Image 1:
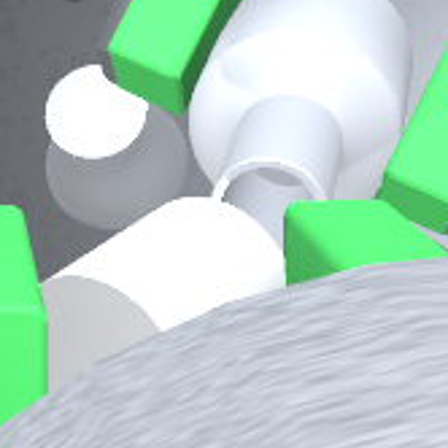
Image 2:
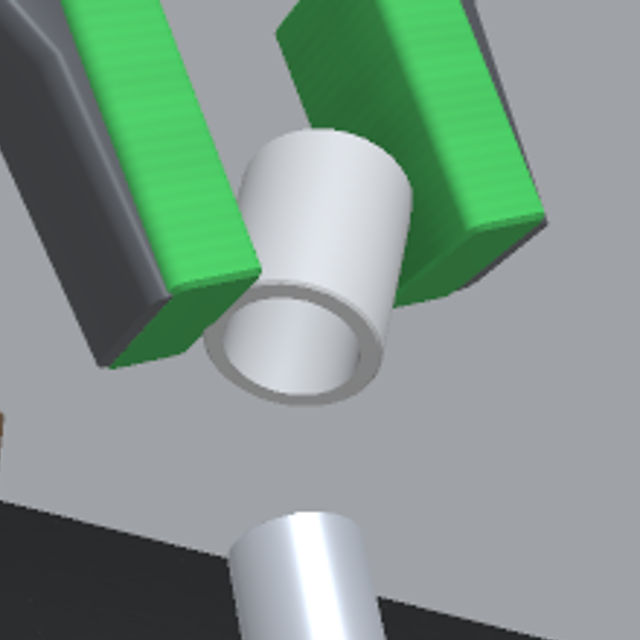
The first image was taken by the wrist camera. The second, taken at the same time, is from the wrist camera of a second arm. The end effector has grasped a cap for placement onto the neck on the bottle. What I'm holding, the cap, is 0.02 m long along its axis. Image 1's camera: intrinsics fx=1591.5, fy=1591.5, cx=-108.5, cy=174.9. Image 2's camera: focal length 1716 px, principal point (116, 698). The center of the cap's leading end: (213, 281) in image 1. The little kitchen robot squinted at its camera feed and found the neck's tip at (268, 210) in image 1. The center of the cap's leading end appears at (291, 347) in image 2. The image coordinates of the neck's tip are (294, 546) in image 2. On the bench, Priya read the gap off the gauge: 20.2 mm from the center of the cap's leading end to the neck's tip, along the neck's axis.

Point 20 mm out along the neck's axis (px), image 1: (240, 302)
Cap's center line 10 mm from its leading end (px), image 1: (156, 323)
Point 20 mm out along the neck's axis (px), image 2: (258, 361)
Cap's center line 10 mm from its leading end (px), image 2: (309, 270)
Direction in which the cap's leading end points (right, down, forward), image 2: [-0.23, 0.85, -0.48]
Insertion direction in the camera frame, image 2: [0.13, 0.90, -0.42]
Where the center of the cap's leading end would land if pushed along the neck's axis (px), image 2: (330, 535)
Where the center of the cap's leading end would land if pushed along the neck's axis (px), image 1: (244, 190)
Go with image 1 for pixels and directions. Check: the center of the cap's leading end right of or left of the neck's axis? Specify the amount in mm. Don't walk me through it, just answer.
2.9 mm left
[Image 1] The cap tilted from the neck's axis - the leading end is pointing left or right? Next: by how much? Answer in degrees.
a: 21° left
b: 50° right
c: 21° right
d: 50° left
c
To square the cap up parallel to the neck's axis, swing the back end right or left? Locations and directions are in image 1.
Right
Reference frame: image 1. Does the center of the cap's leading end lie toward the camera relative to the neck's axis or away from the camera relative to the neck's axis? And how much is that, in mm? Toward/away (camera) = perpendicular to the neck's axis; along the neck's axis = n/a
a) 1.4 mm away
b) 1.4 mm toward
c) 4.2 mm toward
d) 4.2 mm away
b
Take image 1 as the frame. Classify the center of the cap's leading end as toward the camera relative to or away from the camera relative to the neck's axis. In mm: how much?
1.4 mm toward
